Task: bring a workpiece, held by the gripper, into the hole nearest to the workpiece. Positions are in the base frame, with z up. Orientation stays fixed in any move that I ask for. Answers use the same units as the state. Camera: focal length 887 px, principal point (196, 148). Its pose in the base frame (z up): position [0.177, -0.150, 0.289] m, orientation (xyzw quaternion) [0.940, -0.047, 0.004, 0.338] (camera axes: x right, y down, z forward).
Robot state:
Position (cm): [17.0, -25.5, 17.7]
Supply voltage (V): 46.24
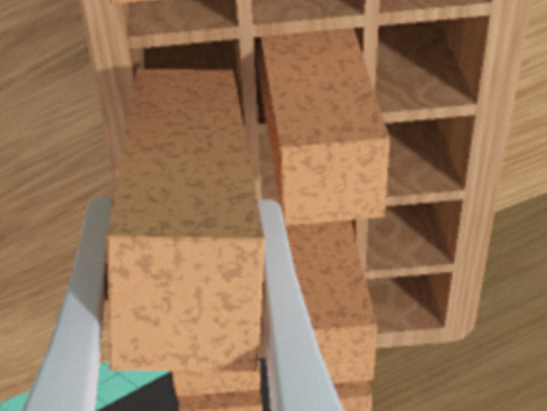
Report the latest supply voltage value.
46.24 V
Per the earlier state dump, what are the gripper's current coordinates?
[17.0, -25.5, 17.7]
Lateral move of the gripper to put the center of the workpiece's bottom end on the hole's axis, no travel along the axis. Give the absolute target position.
[17.1, -25.6, 17.7]
